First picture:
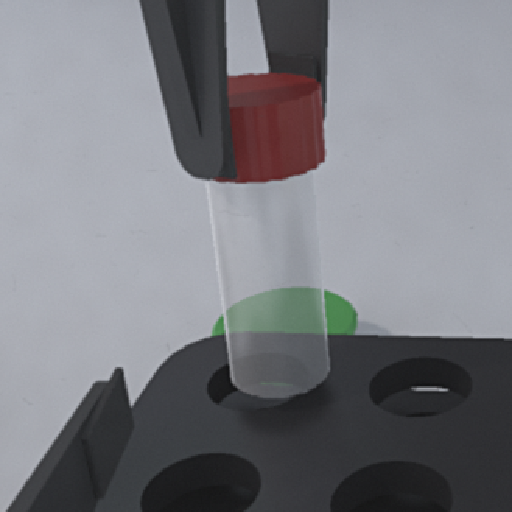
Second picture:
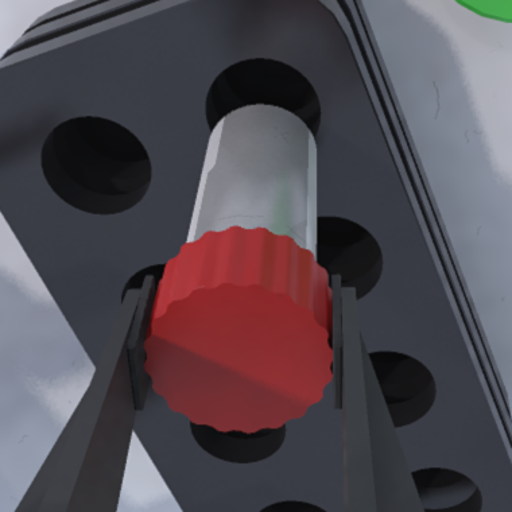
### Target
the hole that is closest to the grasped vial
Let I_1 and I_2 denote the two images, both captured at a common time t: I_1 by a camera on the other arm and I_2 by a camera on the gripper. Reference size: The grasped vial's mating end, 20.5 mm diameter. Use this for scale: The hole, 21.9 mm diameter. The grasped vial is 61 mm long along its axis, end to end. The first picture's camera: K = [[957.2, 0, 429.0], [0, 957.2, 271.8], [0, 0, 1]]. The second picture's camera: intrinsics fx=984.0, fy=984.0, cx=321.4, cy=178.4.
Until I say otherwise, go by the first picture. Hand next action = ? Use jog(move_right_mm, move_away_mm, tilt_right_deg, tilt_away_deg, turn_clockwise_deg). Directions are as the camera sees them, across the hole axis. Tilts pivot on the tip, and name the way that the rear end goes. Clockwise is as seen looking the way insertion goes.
jog(-5.0, 4.4, -2, -2, 0)
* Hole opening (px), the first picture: [258, 380]
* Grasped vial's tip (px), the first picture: [281, 375]
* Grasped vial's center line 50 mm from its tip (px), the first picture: [257, 146]
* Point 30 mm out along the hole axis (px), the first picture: [237, 256]
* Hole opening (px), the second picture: [262, 112]
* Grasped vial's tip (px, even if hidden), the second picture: [262, 151]
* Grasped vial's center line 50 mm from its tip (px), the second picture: [244, 311]
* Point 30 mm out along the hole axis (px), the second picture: [242, 190]
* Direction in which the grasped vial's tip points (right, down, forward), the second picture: [0.00, -0.48, 0.88]
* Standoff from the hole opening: 3.2 mm
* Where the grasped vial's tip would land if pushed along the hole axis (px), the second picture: [264, 144]
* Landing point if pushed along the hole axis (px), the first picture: [283, 387]
